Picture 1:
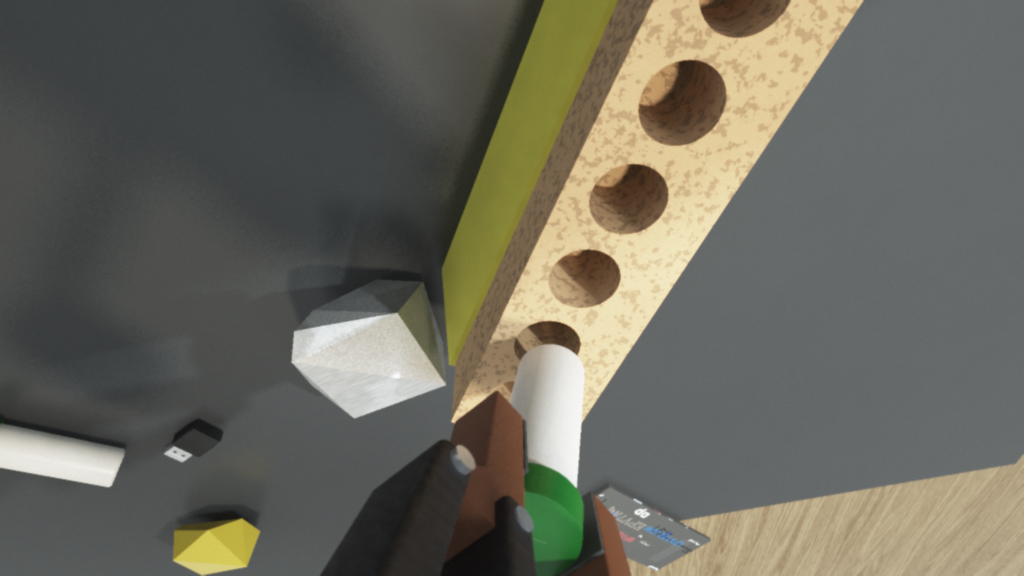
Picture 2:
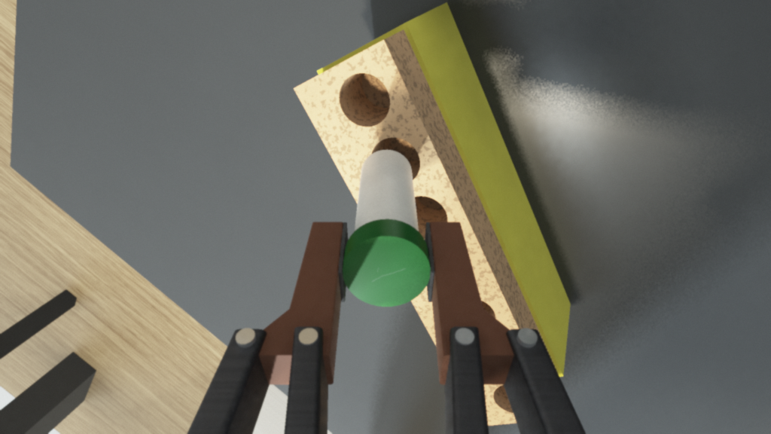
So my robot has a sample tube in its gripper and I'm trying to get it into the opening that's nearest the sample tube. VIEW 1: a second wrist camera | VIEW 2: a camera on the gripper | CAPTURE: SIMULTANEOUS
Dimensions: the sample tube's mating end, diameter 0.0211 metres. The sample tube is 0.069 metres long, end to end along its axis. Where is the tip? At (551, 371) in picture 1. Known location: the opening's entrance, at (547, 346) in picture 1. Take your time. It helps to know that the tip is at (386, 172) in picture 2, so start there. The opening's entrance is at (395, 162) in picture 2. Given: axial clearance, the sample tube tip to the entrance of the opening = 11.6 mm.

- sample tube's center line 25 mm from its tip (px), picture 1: (543, 417)
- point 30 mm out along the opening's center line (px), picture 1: (554, 414)
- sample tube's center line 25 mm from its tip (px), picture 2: (386, 200)
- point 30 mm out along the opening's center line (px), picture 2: (374, 191)
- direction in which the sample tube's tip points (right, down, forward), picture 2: [0.00, -0.51, 0.86]
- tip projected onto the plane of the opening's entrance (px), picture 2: (393, 162)
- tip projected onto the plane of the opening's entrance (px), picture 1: (548, 347)
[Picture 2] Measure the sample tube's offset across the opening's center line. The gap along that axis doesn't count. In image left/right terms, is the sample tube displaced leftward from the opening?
Yes
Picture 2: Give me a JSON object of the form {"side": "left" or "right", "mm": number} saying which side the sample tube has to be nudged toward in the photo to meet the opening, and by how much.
{"side": "right", "mm": 0.6}
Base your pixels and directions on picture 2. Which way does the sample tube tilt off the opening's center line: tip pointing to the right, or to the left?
left
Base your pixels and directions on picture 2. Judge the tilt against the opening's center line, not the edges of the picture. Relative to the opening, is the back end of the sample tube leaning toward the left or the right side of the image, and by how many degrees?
Toward the right side, 15.9 degrees
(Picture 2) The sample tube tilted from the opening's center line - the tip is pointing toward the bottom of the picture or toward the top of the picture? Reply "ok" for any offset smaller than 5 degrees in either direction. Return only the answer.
ok
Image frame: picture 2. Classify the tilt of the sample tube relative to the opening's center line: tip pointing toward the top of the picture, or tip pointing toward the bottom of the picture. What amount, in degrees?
1.1 degrees up
